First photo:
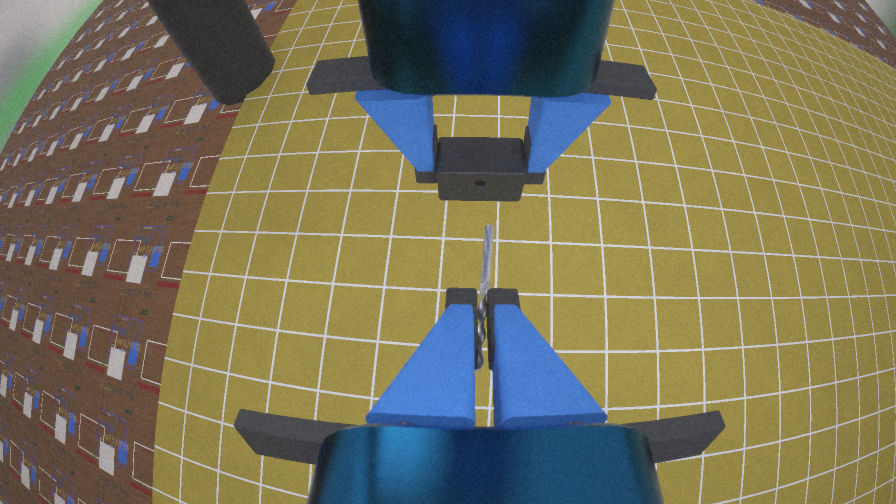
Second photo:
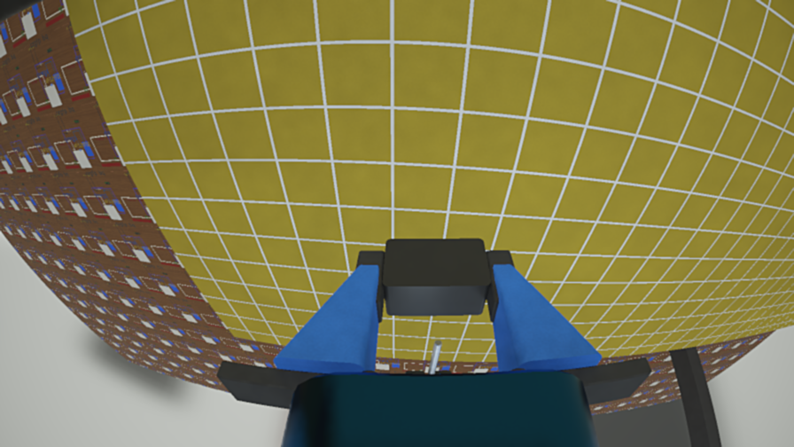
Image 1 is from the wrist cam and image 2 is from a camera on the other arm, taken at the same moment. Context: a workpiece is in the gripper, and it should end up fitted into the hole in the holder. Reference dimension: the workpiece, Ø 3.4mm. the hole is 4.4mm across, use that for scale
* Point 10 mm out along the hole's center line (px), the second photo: [432, 313]
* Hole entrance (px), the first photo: [480, 183]
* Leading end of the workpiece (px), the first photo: [489, 226]
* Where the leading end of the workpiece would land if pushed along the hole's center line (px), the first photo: [488, 175]
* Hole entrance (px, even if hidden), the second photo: [433, 300]
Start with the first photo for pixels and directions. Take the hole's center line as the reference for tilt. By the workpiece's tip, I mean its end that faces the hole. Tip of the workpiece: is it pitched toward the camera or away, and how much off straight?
Away, 10°
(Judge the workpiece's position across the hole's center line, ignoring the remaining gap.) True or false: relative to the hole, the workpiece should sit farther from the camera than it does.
True
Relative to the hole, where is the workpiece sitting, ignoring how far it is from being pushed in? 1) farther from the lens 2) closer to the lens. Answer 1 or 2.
2
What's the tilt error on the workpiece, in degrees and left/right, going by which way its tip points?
4° right
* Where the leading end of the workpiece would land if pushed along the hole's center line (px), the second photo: [441, 313]
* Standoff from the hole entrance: 23.2 mm
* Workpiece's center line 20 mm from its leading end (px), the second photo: [432, 368]
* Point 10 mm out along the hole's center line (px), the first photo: [480, 204]
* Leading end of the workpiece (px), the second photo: [438, 342]
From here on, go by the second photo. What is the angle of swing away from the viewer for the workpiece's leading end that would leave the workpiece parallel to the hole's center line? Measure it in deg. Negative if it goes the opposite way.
-11
